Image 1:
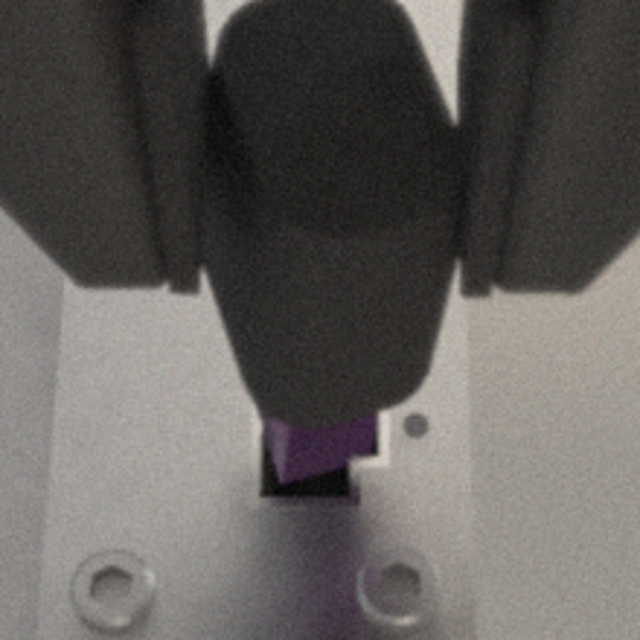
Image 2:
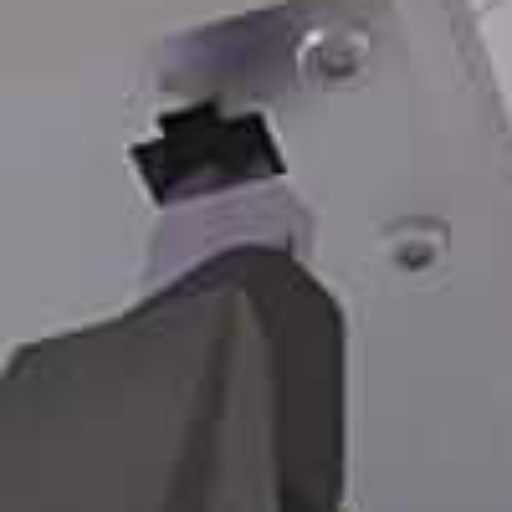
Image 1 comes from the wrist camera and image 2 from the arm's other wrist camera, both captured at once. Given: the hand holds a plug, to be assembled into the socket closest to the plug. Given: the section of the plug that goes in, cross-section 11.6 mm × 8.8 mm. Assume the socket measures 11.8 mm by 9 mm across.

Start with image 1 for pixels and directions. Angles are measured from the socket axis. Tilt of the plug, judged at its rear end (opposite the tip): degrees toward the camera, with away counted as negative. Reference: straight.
3.4°
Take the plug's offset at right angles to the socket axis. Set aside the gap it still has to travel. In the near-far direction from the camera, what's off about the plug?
It's too near the camera.
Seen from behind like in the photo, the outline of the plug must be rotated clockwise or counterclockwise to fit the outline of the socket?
clockwise
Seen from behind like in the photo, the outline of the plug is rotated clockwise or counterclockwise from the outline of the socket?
counterclockwise
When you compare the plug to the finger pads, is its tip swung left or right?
left
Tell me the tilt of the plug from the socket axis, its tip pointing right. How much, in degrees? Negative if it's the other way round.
-5.6
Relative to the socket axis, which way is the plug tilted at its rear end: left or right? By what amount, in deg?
5.6° right
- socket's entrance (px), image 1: (305, 427)
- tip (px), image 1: (300, 401)
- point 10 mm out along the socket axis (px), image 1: (299, 363)
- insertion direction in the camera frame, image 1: [0.02, 0.48, 0.87]
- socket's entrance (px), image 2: (207, 159)
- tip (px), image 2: (231, 223)
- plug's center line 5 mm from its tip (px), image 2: (228, 259)
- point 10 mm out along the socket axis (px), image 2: (199, 237)
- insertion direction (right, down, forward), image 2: [0.07, -0.73, 0.68]
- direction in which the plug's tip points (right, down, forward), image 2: [0.06, -0.65, 0.76]
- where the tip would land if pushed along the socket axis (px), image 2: (237, 151)
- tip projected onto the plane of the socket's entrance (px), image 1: (306, 459)
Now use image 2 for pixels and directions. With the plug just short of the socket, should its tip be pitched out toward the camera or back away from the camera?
Out toward the camera
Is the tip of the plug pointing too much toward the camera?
No
